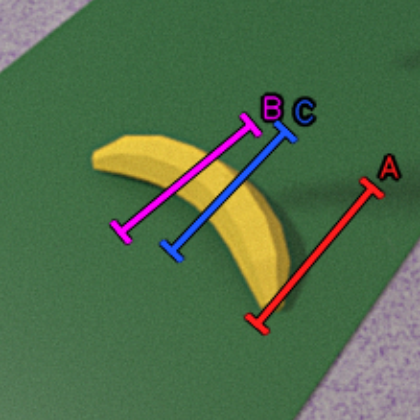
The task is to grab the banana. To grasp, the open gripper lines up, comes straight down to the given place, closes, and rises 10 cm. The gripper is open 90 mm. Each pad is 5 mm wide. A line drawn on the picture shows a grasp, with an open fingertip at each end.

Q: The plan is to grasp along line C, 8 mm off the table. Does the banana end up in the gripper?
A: Yes
